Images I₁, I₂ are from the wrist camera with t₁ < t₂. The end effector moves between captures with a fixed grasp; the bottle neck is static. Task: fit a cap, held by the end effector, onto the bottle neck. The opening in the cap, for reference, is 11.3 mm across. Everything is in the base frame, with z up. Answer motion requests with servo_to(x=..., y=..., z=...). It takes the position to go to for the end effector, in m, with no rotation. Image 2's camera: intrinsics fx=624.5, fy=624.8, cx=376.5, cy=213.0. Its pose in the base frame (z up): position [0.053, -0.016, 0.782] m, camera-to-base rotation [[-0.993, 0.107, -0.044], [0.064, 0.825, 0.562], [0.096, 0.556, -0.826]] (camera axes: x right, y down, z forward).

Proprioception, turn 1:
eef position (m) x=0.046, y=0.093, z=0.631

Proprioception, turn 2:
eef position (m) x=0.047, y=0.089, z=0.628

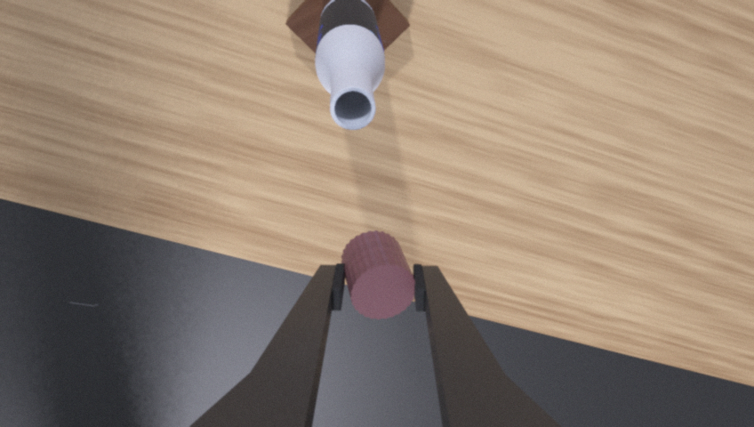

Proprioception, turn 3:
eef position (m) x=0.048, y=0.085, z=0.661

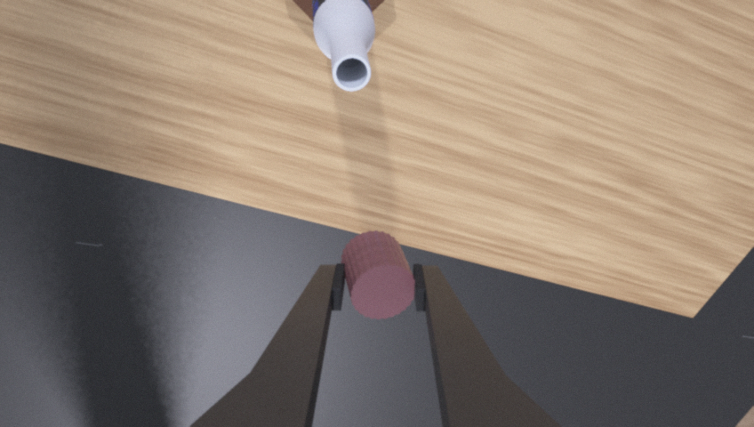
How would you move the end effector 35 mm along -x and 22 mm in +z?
servo_to(x=0.013, y=0.085, z=0.683)

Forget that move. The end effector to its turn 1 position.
servo_to(x=0.046, y=0.093, z=0.631)
